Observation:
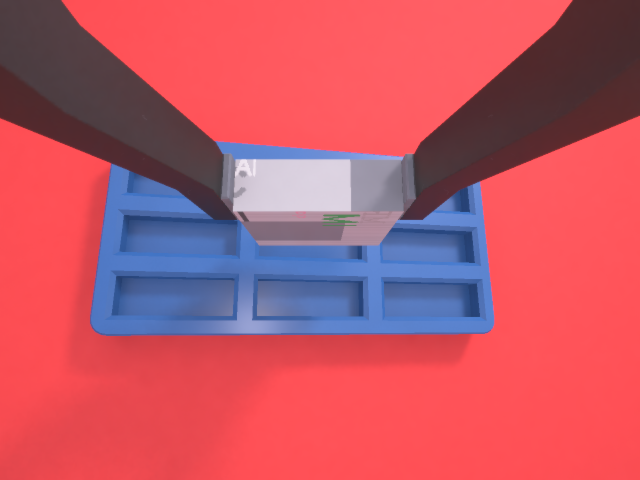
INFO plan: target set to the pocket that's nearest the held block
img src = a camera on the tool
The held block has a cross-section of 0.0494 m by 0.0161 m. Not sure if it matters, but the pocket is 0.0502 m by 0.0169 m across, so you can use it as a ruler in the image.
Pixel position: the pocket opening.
(312, 239)
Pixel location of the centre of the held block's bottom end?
(318, 226)
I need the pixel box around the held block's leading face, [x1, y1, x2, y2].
[259, 208, 378, 245]
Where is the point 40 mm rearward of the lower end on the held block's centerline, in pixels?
(318, 194)
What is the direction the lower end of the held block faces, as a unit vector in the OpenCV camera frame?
[0.00, 0.22, 0.98]
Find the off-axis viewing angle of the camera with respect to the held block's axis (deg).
15 degrees
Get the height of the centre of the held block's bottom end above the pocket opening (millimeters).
24.2 mm
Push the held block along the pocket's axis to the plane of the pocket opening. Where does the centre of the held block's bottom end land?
(310, 239)
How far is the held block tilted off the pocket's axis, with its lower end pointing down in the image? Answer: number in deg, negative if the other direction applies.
0
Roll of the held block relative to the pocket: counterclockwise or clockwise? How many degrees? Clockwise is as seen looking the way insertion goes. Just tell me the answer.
0 degrees
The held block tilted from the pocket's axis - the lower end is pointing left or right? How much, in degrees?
right, 10 degrees
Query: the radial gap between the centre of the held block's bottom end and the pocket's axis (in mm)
1.2 mm
